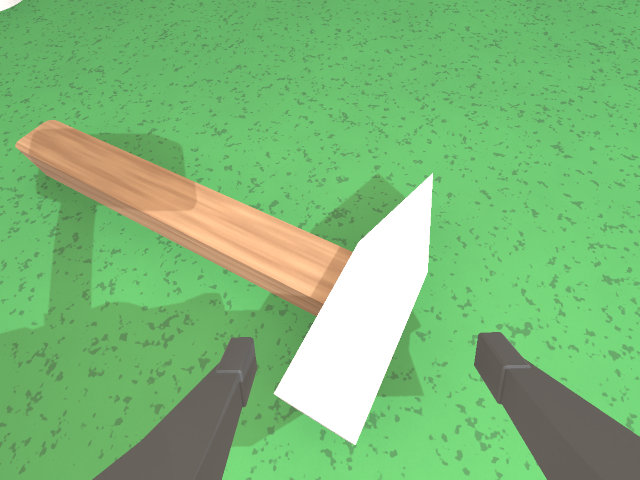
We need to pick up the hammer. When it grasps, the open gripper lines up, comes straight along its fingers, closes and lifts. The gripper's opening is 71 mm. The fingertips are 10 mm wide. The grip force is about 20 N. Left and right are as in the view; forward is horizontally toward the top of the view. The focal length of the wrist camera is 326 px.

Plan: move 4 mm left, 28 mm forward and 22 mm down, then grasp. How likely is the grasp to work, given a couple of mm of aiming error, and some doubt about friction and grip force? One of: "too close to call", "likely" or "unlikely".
too close to call

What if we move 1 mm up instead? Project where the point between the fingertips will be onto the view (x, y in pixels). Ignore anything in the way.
(364, 350)

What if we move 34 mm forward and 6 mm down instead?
(357, 265)

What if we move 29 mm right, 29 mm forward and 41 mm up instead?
(479, 200)

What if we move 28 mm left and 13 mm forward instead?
(281, 313)
